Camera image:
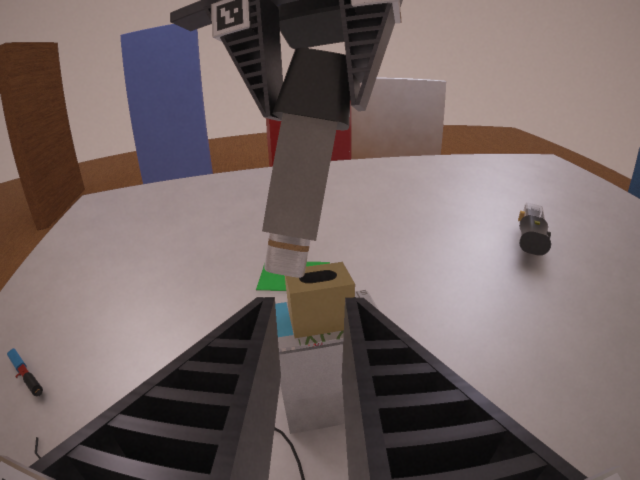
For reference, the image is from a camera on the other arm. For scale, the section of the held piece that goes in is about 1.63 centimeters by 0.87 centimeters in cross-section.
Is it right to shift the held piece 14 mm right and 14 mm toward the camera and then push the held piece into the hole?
No. That move goes the wrong way. Tilt the held piece's rear end 14° left and 16° toward the camera, pivoting on its tip. Twist it 13° counterclockwise, as seen from its rear end. Shift the held piece 14 mm right and 14 mm away from the camera. Then push it straight in.
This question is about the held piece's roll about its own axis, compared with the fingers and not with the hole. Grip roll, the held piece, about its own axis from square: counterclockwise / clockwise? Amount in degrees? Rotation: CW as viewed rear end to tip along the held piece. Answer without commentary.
16° counterclockwise
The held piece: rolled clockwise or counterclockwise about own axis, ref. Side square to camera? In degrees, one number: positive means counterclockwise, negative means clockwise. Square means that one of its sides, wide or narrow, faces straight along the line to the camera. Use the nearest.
-3
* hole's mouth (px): [318, 276]
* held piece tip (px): [284, 272]
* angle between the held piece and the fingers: 16°
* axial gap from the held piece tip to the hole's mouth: 12 mm
